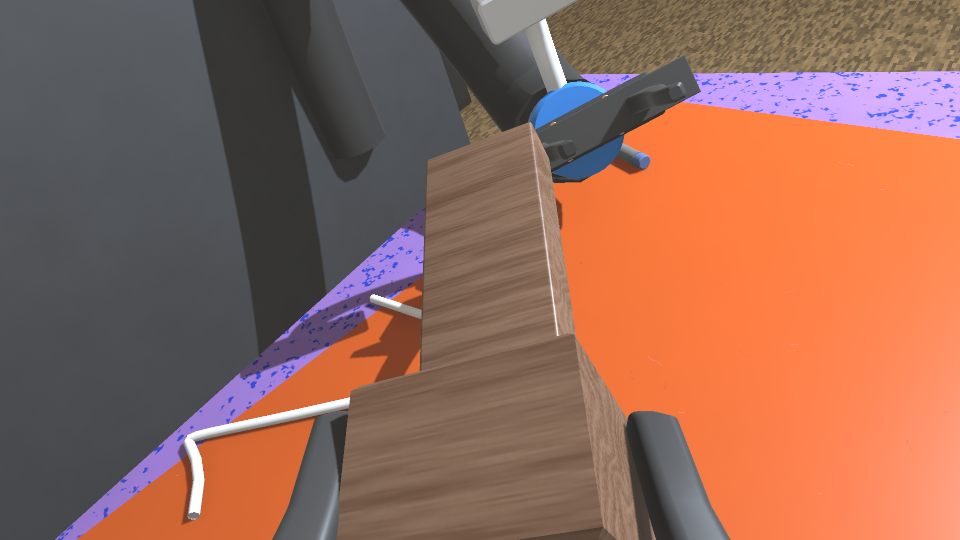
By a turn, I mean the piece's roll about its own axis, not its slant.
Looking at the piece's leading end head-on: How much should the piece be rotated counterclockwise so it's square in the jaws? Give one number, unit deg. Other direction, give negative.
25
